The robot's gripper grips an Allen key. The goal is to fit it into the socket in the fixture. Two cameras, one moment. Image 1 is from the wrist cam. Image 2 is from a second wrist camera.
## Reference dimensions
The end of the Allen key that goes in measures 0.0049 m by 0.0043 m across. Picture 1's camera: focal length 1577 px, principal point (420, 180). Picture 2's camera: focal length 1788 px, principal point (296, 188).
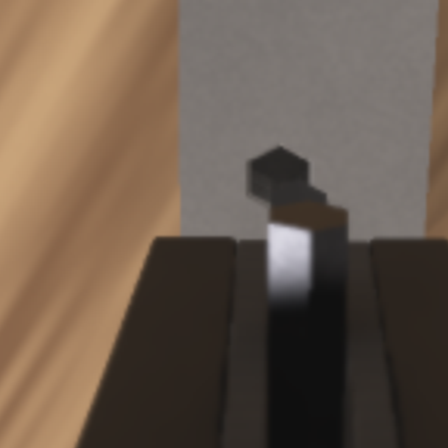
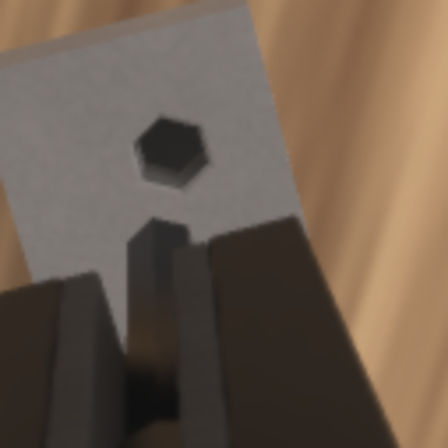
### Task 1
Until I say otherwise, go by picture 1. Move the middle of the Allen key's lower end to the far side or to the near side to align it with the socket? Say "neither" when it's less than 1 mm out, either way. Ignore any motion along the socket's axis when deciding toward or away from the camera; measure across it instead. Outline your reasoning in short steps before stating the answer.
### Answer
Picture 1: tip at (298, 207), socket at (279, 179)
Picture 2: tip at (162, 248), socket at (170, 154)
Let g be the gap along the axis, d the offset away from picture 1's camera, and s the offset to the right in picture 1
s ≈ 1.5 mm
In picture 1 it looks 2.2 mm out along the axis: 0.39 g + 0.92 d - 0.01 s = 2.2
In picture 2 it looks 6.5 mm out along the axis: 0.24 g - 0.92 d + 0.3 s = 6.5
Solving: g = 13.1 mm, d = -3.2 mm
Final answer: Far side

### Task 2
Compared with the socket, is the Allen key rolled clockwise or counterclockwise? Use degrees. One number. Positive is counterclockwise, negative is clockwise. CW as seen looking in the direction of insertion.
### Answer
0

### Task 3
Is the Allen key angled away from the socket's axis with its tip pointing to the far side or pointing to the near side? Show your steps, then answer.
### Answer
Tip at (298, 207)
30 mm back along its center line: (304, 380)
If it were straight, that would be at (304, 412)
The difference has a component of 31.4 px to the near side
At about 14.52 px/mm, that's 31.4 / 14.52 = 2.2 mm
Its rear end leans asin(2.2 / 30) = 4° that way, so its tip points to the far side
Final answer: Far side

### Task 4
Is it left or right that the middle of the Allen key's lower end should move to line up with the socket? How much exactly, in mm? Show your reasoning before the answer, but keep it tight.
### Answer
Tip at (298, 207), socket at (279, 179)
Gap along the axis ≈ 13.0 mm
Pushed straight in, it lands at (296, 145)
Its miss has a component of 17.4 px right
Scale that way ≈ 11.79 px/mm
Offset = 17.4 / 11.79 = 1.5 mm
Final answer: 1.5 mm left
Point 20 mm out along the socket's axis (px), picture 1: (280, 285)
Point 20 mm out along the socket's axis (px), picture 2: (169, 229)
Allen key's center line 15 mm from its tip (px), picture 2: (165, 336)
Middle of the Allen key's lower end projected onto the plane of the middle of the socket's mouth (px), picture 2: (164, 198)
